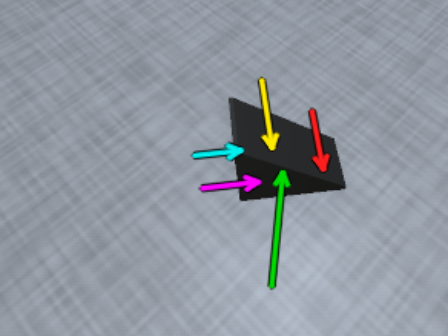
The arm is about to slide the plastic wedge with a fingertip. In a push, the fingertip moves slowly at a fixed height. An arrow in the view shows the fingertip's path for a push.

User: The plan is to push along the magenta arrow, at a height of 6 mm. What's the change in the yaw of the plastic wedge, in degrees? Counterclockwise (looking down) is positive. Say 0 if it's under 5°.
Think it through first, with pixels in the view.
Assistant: The push goes from [202, 188] to [258, 182].
In the view, it goes mostly right.
The center of mass is at [274, 156]. Projected to the push's height, it's at [273, 165].
The push's line passes below the center of mass.
Pushing right, below the center of mass, turns it counterclockwise.
Answer: 19
